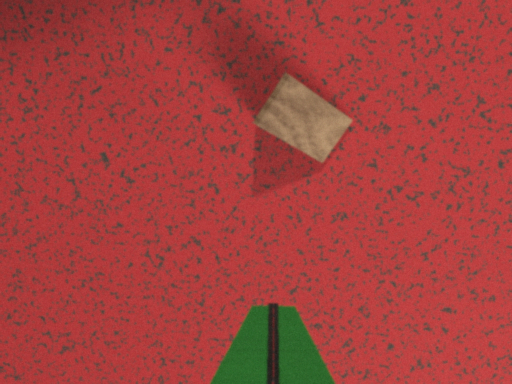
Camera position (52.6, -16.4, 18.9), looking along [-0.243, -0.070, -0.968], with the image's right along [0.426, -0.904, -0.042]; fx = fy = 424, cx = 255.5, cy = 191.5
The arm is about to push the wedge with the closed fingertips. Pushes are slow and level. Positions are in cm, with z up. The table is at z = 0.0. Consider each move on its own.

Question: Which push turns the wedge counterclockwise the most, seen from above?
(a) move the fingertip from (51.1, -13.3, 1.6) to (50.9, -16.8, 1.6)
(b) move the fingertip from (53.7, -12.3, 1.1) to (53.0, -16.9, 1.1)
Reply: (a)

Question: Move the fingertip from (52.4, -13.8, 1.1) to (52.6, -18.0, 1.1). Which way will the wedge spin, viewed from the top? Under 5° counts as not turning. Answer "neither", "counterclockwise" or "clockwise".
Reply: clockwise

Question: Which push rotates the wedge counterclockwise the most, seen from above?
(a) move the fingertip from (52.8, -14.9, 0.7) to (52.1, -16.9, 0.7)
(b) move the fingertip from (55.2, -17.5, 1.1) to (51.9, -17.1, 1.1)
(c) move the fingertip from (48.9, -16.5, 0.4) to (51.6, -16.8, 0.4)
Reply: (b)
